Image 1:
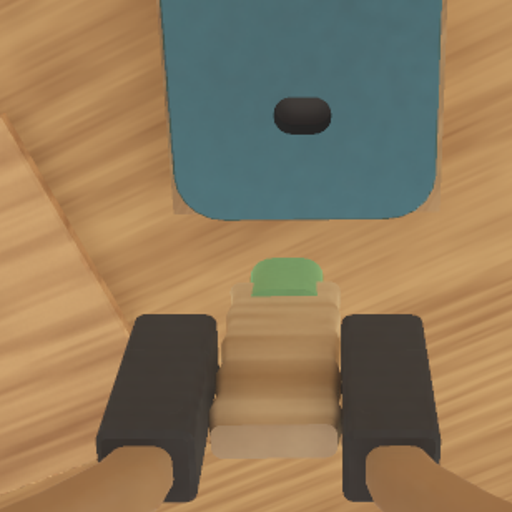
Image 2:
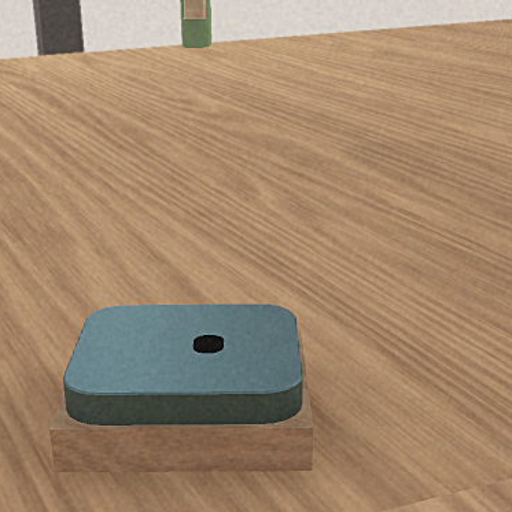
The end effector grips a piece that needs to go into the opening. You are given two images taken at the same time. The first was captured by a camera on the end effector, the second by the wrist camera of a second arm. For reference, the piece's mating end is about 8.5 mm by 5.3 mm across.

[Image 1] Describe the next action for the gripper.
It's lined up and straight, so slide it straight in.
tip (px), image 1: [287, 277]
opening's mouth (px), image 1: [302, 115]
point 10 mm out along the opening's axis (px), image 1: [300, 135]
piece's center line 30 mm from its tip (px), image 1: [275, 426]
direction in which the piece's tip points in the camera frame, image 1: [-0.02, -0.43, 0.90]
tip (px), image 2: [197, 45]
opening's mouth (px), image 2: [208, 343]
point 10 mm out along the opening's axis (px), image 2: [207, 299]
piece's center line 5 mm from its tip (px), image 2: [196, 16]
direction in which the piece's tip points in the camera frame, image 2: [0.02, 0.90, 0.44]
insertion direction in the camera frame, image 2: [0.02, 0.90, 0.44]
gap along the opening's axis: 60.3 mm
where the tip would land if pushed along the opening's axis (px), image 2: [206, 344]
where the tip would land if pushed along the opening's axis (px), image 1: [300, 113]
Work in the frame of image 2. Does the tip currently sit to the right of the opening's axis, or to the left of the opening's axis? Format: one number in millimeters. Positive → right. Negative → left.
-0.4
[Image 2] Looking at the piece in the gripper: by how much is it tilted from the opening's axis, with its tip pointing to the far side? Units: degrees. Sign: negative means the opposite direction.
0.0
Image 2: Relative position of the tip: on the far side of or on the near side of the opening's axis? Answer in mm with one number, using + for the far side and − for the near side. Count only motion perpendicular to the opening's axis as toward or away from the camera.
-0.3
